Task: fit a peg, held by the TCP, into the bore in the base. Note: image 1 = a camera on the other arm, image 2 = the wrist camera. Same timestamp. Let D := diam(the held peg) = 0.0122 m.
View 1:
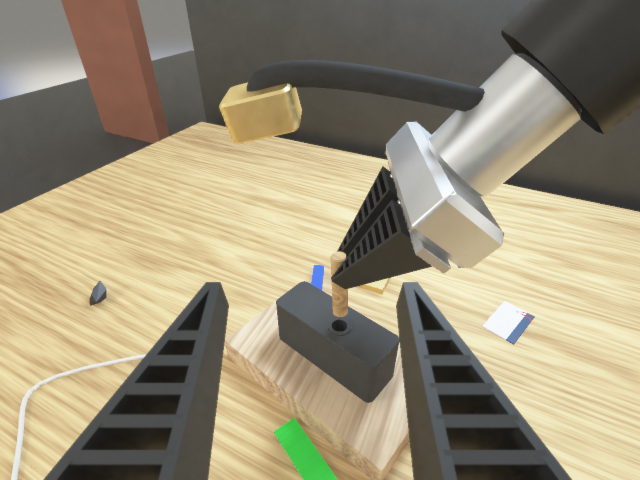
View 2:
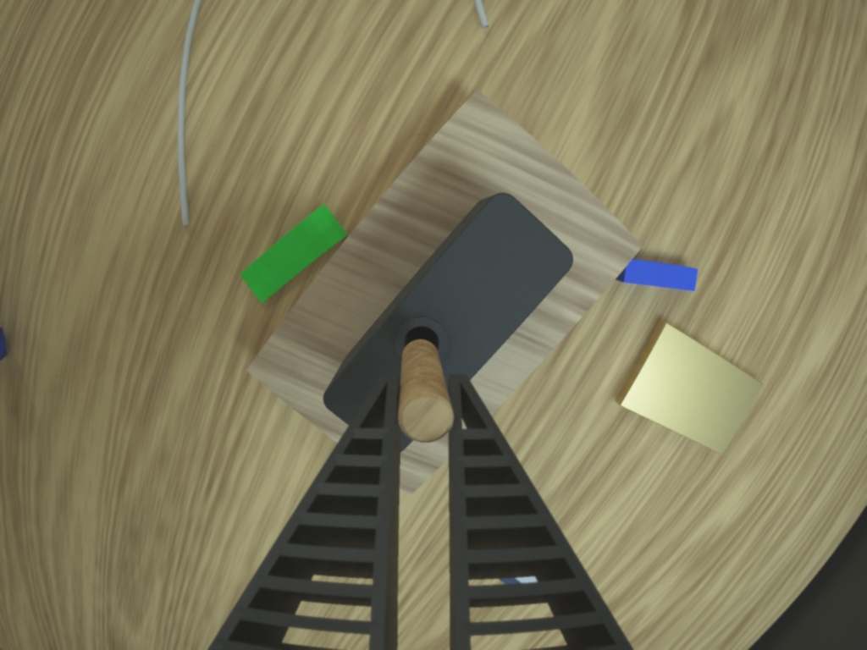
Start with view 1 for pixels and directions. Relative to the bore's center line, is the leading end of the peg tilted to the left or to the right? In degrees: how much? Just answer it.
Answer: 3° right
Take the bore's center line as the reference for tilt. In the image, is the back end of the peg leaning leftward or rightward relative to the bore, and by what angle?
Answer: Leftward, 3°
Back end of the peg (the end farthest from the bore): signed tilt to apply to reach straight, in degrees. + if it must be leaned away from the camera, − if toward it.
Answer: -2°
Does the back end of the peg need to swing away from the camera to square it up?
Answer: No
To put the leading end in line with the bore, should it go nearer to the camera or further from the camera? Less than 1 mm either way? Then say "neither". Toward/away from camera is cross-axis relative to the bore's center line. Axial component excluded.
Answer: neither
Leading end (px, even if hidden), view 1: (340, 312)
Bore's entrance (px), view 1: (339, 325)
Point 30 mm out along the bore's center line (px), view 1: (340, 299)
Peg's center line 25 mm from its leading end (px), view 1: (339, 288)
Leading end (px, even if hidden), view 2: (420, 356)
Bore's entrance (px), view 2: (421, 343)
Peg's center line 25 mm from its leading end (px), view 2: (422, 378)
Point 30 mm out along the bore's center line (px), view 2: (420, 368)
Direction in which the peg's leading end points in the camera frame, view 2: [-0.05, -0.18, 0.98]
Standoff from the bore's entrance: 1.6 cm
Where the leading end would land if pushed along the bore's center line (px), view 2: (421, 344)
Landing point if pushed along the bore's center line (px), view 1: (339, 325)
